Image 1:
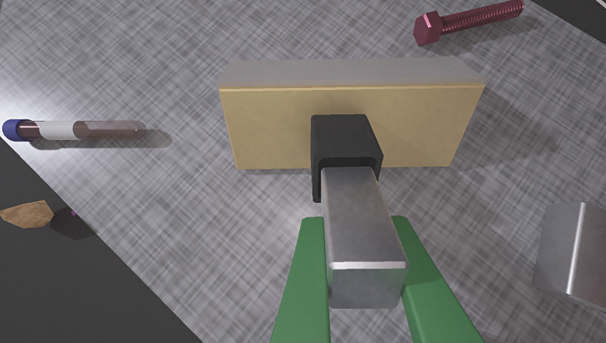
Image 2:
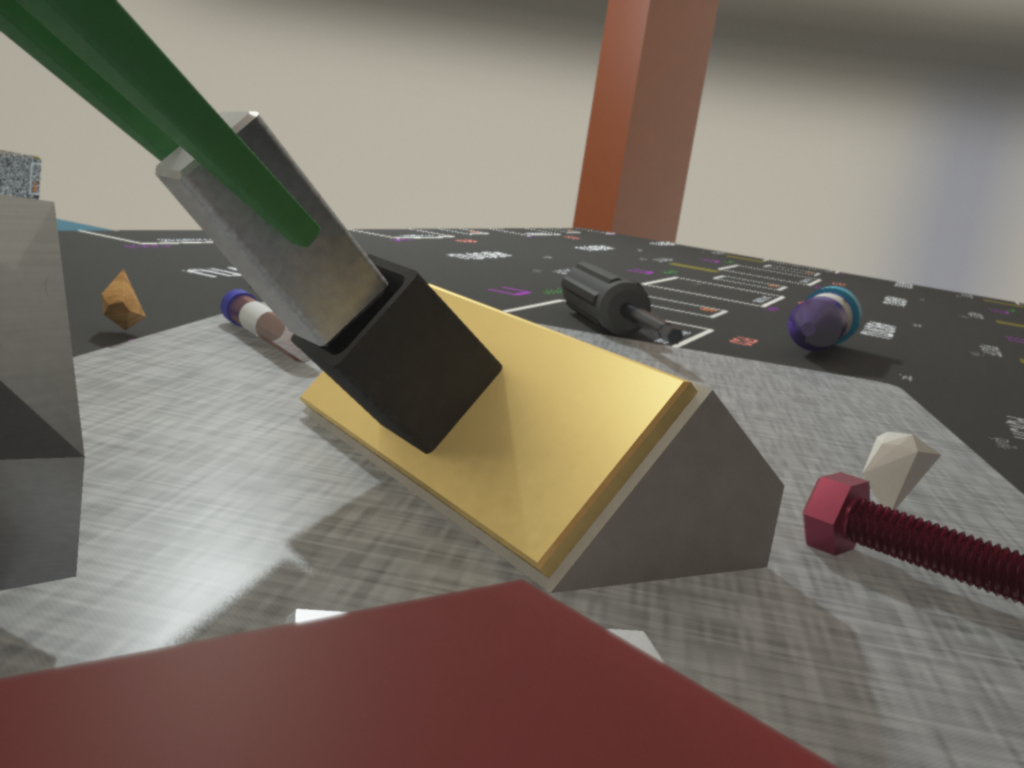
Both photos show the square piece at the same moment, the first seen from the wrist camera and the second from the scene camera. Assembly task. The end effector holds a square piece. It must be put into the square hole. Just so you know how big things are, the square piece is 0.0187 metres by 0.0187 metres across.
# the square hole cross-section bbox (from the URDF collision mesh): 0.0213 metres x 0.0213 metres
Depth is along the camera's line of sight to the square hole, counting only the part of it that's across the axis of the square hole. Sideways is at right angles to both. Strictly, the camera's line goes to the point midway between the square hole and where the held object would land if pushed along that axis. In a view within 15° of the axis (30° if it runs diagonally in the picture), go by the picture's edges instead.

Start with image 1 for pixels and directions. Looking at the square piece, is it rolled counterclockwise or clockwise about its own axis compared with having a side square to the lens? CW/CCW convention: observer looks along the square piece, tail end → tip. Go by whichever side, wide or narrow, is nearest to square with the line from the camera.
clockwise
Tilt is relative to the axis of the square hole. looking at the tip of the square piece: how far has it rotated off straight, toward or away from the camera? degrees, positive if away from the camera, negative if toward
+6°
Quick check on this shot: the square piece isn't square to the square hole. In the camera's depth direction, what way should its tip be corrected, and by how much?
Toward the camera, 6°
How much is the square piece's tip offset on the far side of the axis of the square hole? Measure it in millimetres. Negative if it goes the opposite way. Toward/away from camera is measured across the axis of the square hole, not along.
2.1
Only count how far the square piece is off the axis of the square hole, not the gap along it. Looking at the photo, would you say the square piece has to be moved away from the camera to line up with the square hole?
No
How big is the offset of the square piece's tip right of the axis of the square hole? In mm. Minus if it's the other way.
-0.6
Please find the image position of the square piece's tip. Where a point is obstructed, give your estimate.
[345, 186]
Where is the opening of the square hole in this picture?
[345, 179]
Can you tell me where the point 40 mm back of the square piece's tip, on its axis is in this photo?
[364, 279]
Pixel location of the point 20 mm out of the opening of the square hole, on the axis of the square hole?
[354, 220]
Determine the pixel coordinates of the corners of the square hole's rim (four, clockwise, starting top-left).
[318, 157], [378, 156], [369, 199], [317, 199]
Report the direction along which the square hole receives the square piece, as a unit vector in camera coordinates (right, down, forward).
[-0.01, -0.63, 0.78]
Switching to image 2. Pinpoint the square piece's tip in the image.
[340, 311]
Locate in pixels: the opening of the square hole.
[351, 307]
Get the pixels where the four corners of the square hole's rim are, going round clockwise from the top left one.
[364, 260], [409, 277], [337, 358], [297, 334]
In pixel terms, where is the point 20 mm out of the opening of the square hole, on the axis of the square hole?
[285, 239]
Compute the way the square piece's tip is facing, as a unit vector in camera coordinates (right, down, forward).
[0.51, 0.69, 0.51]
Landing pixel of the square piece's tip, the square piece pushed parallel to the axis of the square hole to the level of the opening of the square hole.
[344, 314]
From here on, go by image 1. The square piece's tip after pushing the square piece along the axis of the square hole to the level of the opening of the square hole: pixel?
[345, 183]
